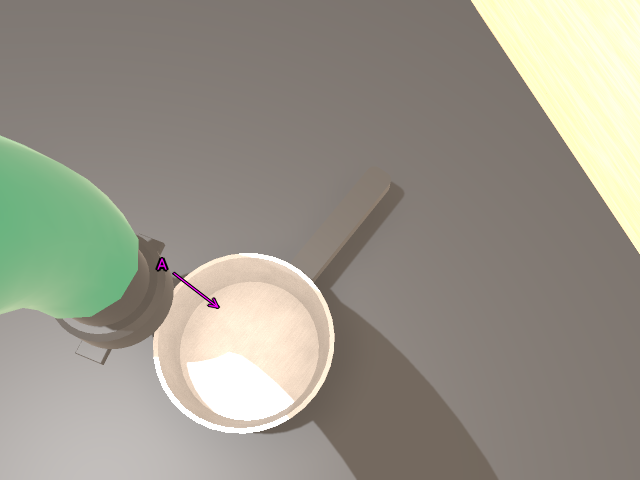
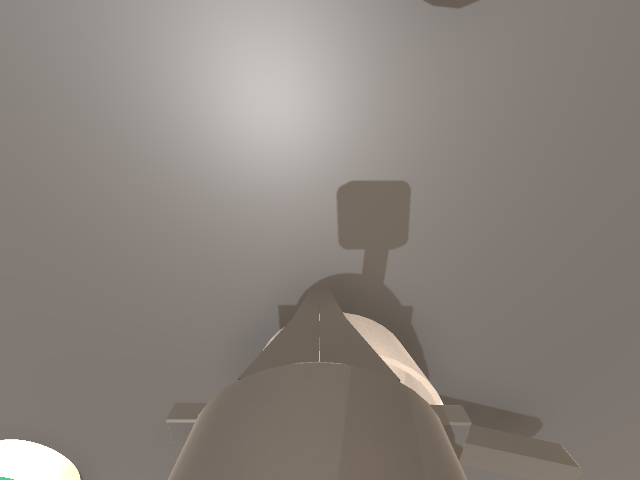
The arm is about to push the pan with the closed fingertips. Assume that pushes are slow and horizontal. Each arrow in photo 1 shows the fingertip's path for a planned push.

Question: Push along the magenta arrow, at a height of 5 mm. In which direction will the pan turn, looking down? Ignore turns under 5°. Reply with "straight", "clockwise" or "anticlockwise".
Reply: straight
